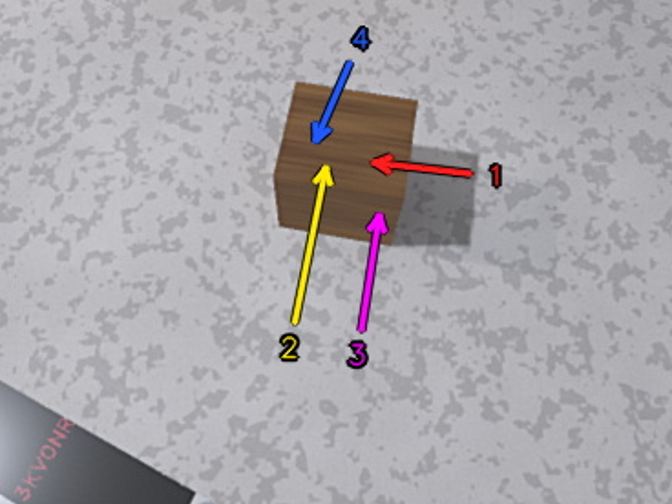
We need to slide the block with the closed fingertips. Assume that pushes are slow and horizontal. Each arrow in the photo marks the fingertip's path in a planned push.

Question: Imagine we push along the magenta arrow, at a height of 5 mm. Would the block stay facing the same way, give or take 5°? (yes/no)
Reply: no
